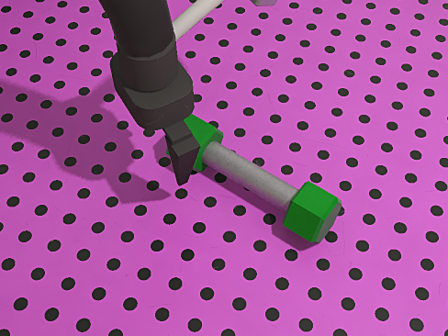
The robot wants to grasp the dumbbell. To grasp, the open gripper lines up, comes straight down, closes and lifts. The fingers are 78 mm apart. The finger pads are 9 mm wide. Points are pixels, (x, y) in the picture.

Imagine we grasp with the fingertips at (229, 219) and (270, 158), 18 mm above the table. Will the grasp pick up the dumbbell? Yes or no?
Yes
